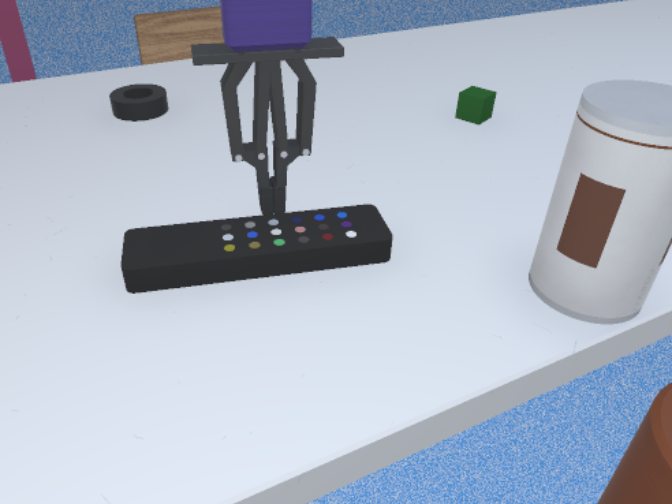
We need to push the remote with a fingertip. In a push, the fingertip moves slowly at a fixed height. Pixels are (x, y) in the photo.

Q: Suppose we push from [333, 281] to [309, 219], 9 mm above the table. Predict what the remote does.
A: It slides, and turns counterclockwise by about 30° (seen from above).
